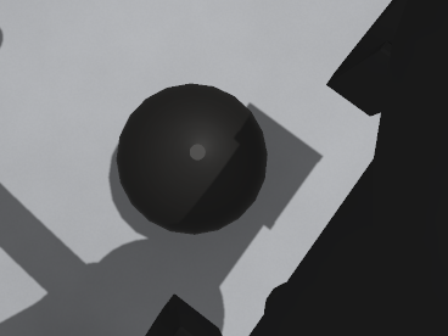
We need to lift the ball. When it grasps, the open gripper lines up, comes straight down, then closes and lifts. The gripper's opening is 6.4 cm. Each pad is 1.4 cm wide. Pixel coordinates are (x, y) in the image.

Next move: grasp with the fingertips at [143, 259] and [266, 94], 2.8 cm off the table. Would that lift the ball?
Yes.
